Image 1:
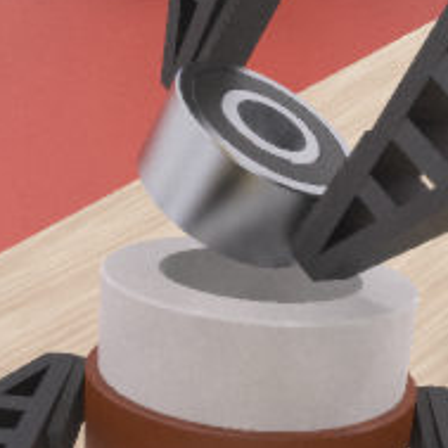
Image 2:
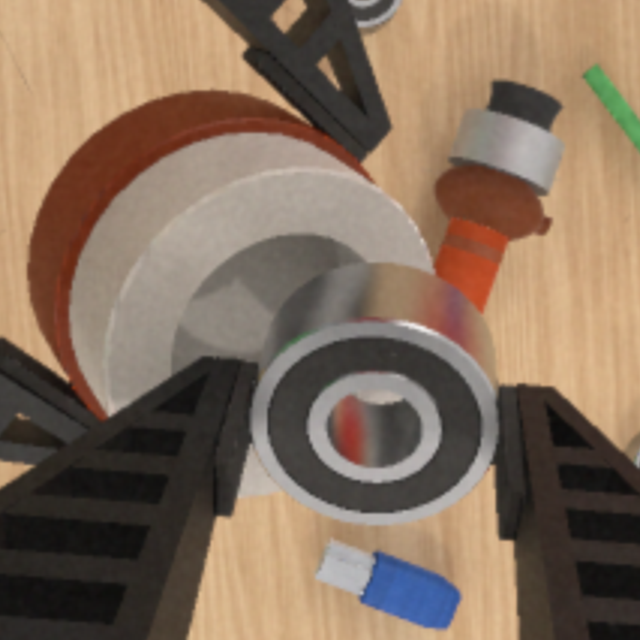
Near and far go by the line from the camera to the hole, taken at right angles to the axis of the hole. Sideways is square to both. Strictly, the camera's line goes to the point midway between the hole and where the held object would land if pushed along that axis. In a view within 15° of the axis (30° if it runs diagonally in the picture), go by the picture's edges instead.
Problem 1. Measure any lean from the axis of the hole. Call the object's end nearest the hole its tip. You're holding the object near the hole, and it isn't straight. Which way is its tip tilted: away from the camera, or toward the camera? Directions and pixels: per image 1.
away
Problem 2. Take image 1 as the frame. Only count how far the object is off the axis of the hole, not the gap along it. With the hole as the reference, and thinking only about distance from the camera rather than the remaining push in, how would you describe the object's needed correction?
Closer to the camera
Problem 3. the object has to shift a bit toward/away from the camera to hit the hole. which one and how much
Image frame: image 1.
toward, 5.9 mm
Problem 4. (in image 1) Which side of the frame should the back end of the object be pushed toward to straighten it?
Left
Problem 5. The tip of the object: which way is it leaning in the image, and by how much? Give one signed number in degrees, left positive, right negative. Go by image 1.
24°
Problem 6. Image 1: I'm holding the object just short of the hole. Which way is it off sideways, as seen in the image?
Left.
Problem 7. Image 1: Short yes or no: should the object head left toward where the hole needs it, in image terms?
No
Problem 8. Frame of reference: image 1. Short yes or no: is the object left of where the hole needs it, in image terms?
Yes
